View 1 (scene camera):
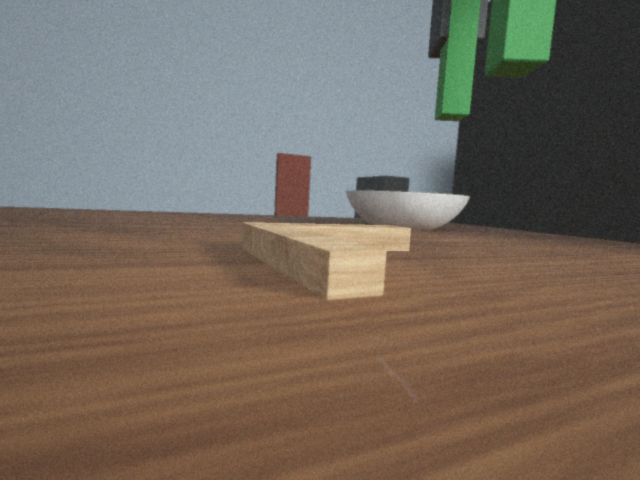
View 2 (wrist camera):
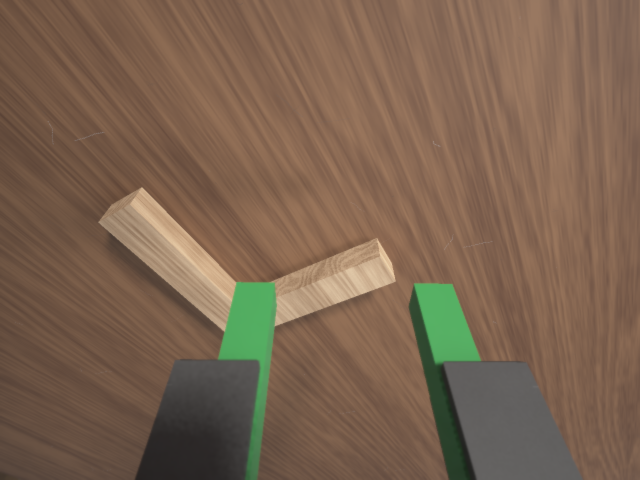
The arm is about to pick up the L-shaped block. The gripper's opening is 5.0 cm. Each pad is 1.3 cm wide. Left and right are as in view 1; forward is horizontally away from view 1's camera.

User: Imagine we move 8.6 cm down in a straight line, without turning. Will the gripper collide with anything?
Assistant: Yes
